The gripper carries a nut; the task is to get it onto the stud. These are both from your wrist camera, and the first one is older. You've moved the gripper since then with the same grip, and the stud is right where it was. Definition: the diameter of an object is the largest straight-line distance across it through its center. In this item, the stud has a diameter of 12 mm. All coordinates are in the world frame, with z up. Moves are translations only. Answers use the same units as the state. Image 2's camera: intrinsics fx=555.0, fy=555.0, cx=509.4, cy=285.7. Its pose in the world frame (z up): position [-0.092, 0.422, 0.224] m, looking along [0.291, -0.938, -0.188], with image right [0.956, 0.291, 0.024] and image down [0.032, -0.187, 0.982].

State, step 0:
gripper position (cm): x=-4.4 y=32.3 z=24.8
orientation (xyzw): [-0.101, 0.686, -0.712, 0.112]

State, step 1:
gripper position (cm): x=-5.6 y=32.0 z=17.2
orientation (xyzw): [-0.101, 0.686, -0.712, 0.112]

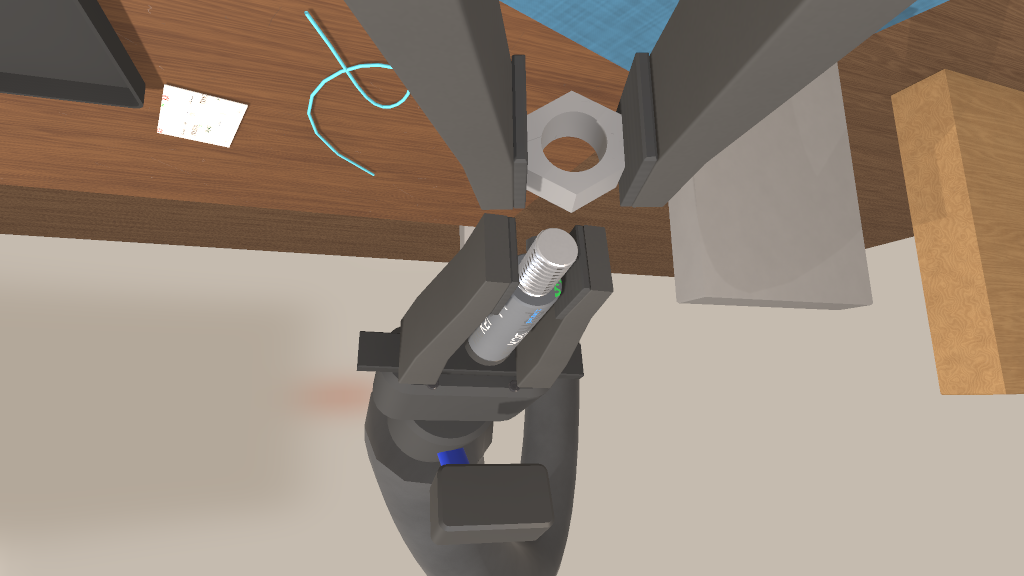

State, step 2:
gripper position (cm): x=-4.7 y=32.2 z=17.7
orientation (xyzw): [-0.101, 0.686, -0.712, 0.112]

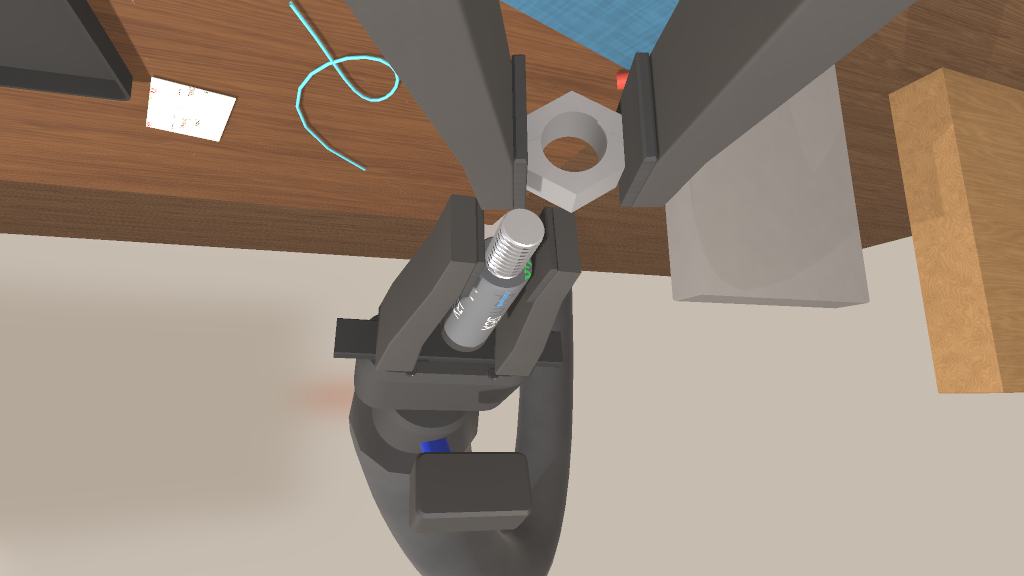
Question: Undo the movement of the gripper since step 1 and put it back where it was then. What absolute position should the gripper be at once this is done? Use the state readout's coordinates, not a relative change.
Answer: x=-5.6 y=32.0 z=17.2
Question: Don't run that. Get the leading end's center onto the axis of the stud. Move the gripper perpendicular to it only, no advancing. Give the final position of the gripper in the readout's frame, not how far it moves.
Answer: x=-4.8 y=32.2 z=17.5
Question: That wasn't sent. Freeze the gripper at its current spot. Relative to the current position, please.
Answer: x=0.0 y=0.0 z=0.0
